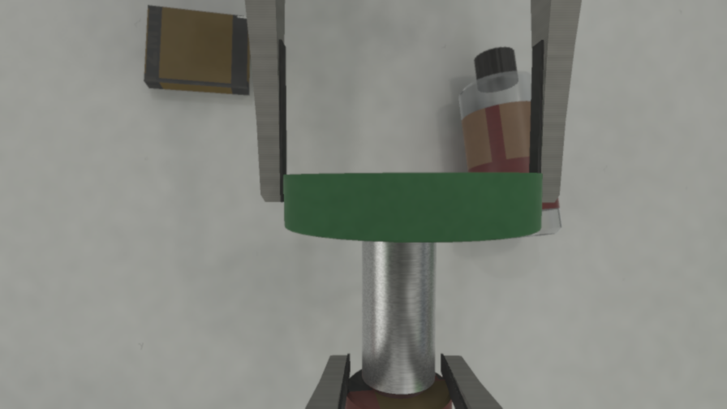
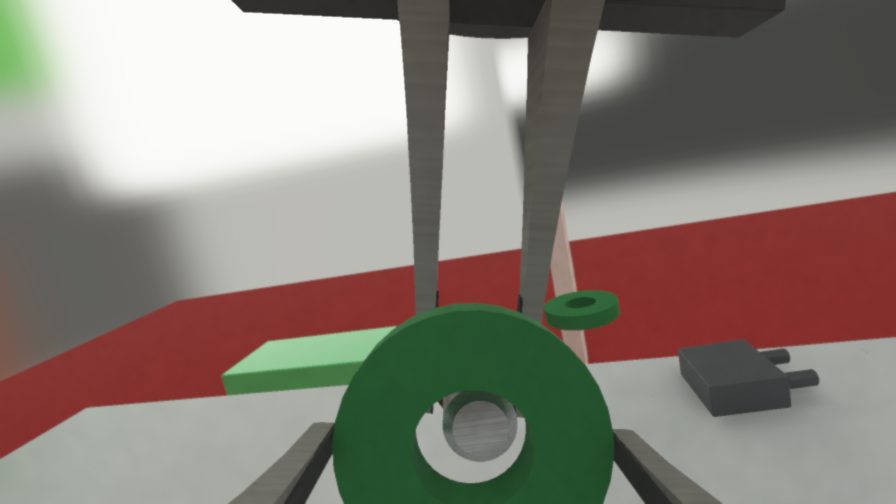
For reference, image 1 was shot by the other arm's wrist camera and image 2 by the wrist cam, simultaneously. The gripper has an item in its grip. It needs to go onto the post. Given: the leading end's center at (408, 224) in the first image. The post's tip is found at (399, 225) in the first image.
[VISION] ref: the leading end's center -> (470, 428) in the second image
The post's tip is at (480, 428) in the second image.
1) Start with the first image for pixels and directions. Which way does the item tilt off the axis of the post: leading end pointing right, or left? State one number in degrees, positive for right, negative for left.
0

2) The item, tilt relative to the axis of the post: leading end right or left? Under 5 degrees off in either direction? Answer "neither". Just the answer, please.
neither
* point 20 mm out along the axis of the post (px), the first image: (399, 125)
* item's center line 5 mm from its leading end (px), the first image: (408, 199)
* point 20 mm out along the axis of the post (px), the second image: (488, 477)
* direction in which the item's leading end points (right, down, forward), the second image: [0.00, -0.03, 1.00]
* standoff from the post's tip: 0.2 mm
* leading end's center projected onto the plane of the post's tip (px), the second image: (470, 428)
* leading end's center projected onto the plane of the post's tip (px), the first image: (408, 225)

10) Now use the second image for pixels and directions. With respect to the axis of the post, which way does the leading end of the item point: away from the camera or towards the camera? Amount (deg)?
0 degrees

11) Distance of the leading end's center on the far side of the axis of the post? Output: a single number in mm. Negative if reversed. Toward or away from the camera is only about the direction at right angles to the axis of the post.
-0.3
